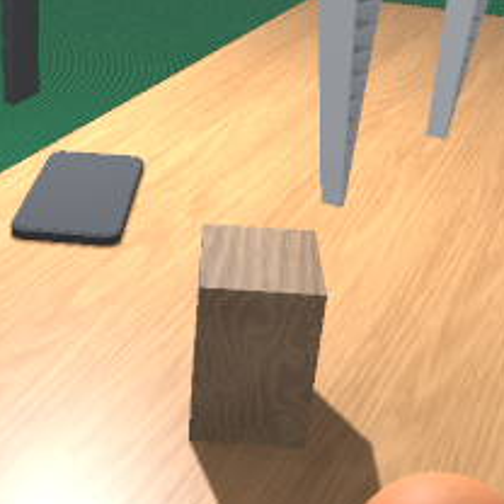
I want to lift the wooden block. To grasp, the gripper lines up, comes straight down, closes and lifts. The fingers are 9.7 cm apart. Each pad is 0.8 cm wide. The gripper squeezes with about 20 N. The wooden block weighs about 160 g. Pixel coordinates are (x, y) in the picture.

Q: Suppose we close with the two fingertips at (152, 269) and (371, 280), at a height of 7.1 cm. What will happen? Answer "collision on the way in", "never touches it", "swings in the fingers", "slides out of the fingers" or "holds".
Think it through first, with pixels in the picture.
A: Way in: clear.
The fingers overlap it by 0.8 cm from their tips.
Width at the pads: 5.2 cm
Once gripped, the pads press on it head-on.
Weight: about 160 g
Center of mass: (252, 333), 0.2 cm horizontally from the middle of where it's gripped
The pads can hold that.
Answer: holds
